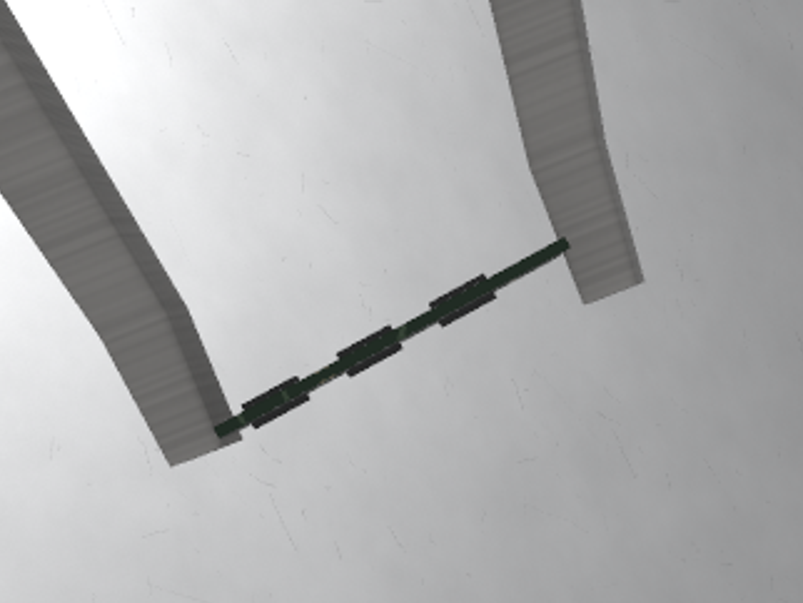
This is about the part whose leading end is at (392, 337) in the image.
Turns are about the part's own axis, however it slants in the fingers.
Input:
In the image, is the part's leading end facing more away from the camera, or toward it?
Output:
toward
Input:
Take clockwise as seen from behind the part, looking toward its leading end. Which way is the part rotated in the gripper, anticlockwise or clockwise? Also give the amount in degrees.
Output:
clockwise, 7 deg
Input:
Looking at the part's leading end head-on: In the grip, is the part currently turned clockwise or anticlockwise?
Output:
anticlockwise
